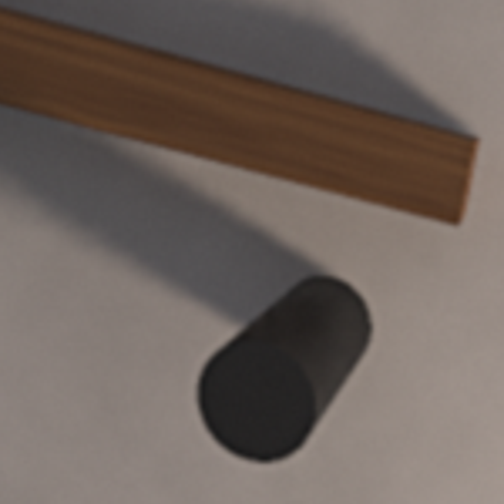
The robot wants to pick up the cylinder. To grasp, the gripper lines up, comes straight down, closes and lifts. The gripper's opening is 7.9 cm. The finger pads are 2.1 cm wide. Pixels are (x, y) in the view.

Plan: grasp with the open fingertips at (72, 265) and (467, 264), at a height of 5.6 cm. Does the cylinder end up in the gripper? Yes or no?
No
